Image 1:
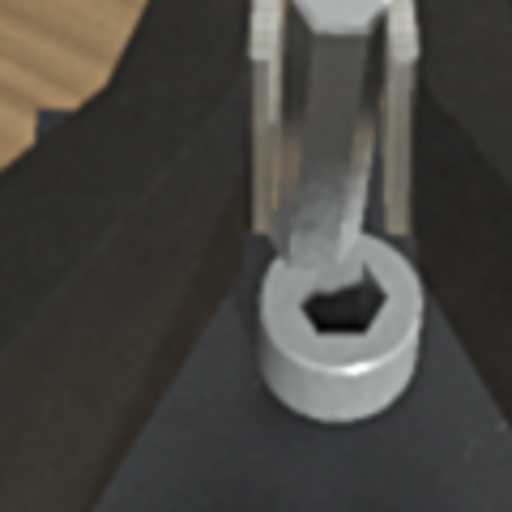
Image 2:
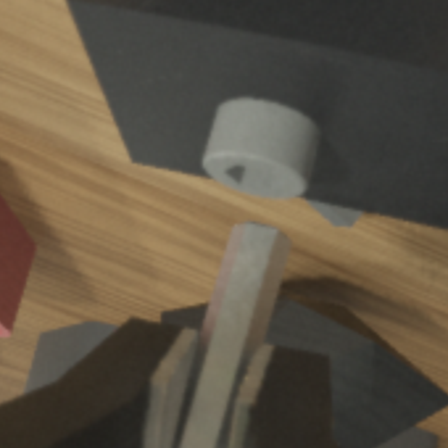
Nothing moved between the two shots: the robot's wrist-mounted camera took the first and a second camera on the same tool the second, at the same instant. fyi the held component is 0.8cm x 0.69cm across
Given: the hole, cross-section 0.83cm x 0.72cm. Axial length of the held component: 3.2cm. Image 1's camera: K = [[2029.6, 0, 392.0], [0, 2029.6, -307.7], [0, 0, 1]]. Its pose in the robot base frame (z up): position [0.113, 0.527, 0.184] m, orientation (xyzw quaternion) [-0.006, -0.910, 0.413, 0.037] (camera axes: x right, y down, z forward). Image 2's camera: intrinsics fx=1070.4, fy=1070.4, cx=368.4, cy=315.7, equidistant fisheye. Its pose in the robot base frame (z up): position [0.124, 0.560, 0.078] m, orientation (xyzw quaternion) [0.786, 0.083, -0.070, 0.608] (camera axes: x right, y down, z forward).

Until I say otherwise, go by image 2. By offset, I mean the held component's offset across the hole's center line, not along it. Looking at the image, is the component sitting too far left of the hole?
No
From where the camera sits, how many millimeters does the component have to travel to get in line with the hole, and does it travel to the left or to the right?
3 mm, to the left
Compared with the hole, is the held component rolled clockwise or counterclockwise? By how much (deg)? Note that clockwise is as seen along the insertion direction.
Clockwise, 2 degrees
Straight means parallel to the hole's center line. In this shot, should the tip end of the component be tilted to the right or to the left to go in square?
It should be tilted to the left.
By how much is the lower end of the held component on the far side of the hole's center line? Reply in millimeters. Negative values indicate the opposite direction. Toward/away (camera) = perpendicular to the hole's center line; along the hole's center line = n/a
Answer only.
2
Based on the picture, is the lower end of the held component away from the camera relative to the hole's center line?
Yes
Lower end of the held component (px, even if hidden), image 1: (311, 236)
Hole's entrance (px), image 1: (340, 297)
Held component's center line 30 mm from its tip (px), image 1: (341, 6)
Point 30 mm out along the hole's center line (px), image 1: (358, 78)
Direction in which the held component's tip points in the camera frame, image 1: [-0.10, 0.75, 0.65]
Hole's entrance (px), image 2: (254, 178)
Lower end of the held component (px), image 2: (263, 231)
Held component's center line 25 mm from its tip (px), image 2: (209, 415)
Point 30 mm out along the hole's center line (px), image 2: (196, 400)
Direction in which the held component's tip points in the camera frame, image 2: [0.25, -0.94, 0.25]
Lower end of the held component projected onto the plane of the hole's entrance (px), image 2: (274, 187)
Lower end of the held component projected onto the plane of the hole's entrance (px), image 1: (309, 277)
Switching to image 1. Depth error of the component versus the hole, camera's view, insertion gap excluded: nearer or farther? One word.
farther
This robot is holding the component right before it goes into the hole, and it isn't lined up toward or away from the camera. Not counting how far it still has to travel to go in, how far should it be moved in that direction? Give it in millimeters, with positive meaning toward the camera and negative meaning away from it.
+2 mm
